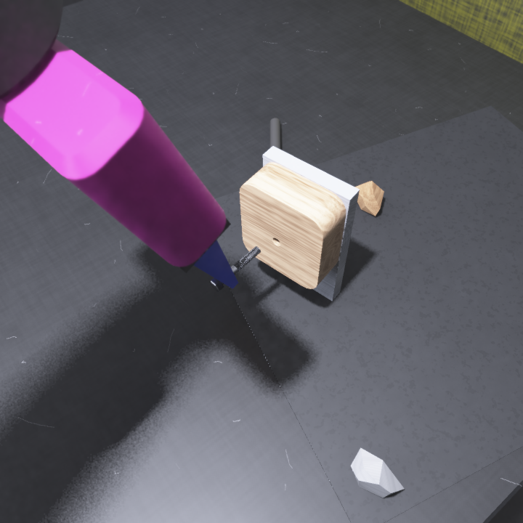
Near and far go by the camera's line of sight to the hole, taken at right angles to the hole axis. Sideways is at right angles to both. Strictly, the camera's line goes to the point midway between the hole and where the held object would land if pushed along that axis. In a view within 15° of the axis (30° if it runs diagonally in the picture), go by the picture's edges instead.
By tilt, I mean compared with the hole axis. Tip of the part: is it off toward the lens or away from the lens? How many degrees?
Toward the lens, 8.5°
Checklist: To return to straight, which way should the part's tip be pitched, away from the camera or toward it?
The tip should be pitched 8.5° away from the camera.
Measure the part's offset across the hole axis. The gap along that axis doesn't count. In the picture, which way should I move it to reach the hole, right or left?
right
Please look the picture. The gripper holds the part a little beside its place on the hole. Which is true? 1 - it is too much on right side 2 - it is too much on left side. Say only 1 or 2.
2
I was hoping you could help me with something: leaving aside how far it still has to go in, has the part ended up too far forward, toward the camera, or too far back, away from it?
back
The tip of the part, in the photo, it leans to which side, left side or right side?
right
